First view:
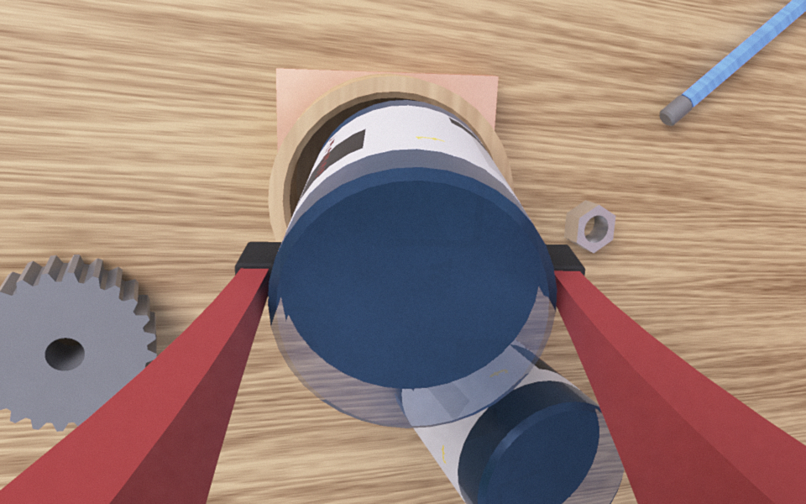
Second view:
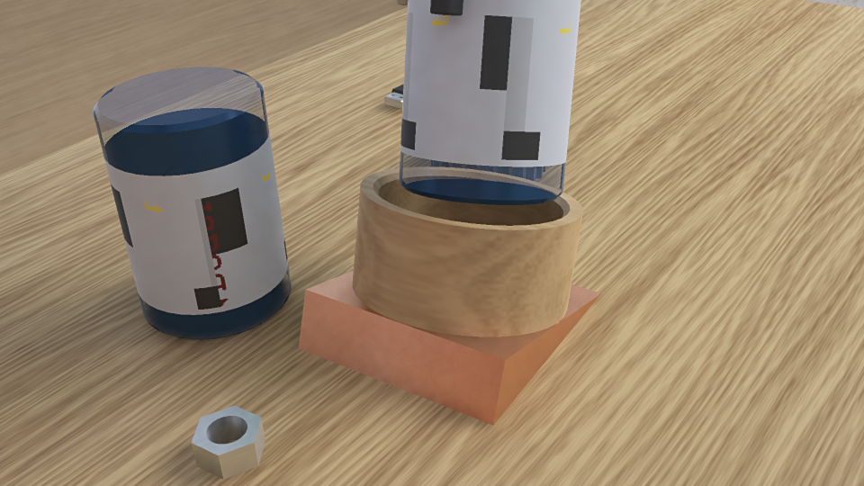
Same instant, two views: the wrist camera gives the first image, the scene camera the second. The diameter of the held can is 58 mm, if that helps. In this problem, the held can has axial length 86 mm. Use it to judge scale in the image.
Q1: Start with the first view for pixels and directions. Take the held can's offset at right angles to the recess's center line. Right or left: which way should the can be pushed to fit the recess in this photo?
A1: It should be pushed to the left.
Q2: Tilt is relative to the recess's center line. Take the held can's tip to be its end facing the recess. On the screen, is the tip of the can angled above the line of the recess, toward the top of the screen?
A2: Yes
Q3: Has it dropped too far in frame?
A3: No
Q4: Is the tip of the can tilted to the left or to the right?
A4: The tip is tilted to the right.
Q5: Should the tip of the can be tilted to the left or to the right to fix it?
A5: The tip should be tilted to the left.
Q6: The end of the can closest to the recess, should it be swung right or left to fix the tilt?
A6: It should be swung left.
